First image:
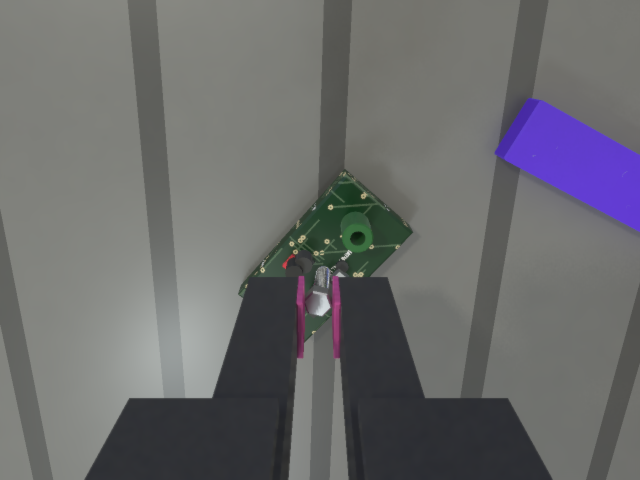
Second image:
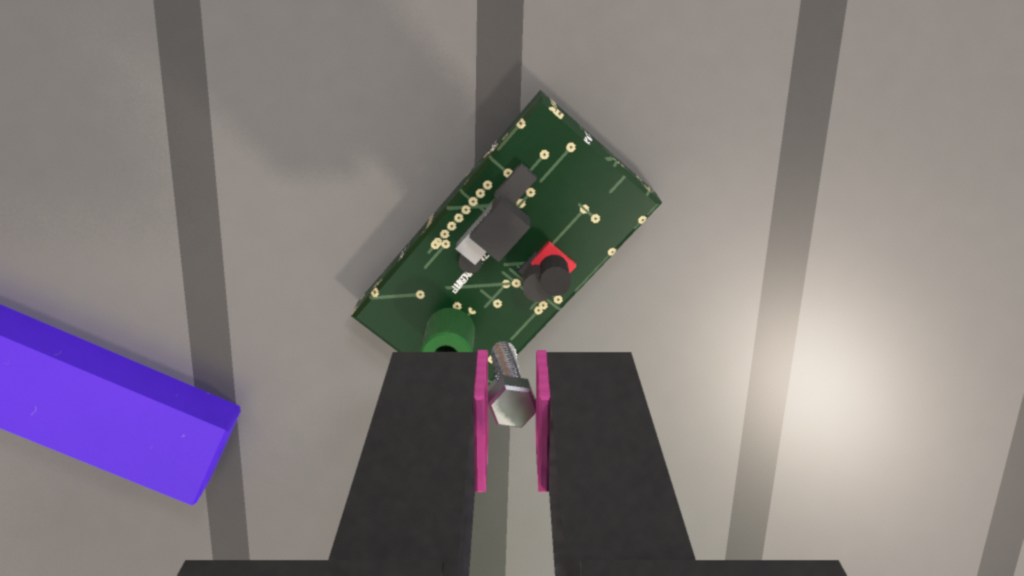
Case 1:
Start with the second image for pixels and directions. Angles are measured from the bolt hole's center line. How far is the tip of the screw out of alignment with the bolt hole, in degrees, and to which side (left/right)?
5.0 degrees, left
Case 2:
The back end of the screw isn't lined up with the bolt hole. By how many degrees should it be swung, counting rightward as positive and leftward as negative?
-5.0°
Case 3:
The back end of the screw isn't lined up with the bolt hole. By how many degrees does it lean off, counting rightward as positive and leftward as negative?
+5.0°
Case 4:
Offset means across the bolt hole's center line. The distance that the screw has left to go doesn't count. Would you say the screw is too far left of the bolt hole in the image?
No
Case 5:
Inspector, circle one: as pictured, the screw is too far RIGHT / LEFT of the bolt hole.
Right
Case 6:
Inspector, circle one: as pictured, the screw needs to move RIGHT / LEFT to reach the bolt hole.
Left
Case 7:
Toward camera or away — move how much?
7.0 mm away from the camera.
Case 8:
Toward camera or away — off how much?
7.0 mm toward the camera.
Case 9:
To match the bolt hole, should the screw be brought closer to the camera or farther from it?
Farther
